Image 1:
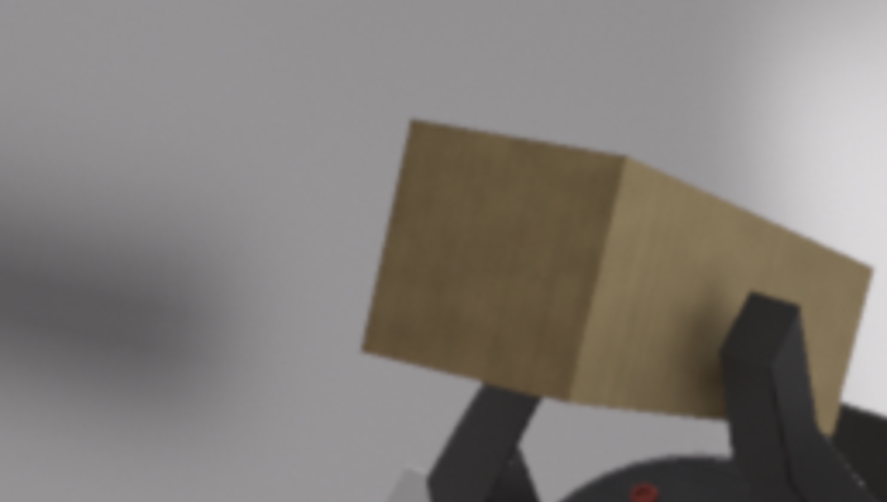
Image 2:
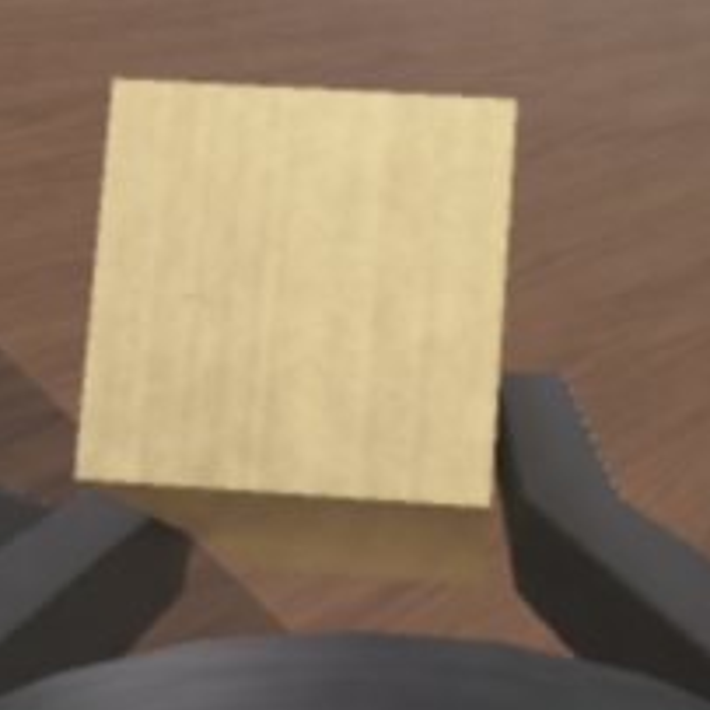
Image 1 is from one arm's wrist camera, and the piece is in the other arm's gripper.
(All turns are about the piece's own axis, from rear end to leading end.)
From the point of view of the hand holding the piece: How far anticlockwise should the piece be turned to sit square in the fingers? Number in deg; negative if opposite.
4

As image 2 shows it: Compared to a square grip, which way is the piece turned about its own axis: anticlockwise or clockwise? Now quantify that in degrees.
4 degrees clockwise
